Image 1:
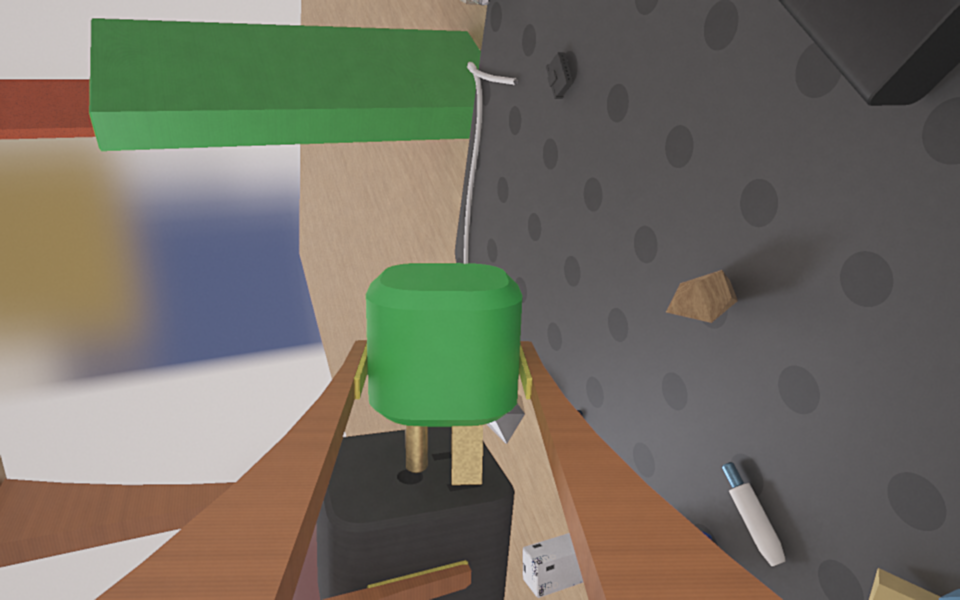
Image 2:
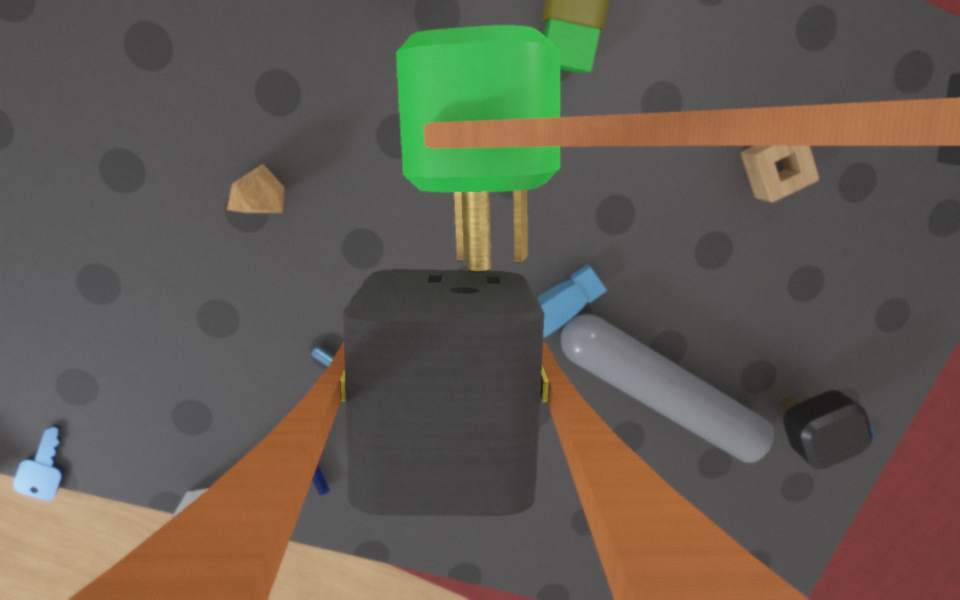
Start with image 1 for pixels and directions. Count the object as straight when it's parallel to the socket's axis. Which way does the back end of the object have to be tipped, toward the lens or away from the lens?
Toward the lens
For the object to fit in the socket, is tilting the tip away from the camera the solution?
Yes
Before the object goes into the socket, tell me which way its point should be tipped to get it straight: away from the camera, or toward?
Away
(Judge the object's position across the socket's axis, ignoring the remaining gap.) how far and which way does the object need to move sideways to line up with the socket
1.8 mm left
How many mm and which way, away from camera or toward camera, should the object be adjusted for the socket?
4.2 mm away from the camera.
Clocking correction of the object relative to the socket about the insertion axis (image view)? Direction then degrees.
CCW 17 deg
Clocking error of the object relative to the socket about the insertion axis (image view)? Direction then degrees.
CW 17 deg
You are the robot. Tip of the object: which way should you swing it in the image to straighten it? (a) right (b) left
b
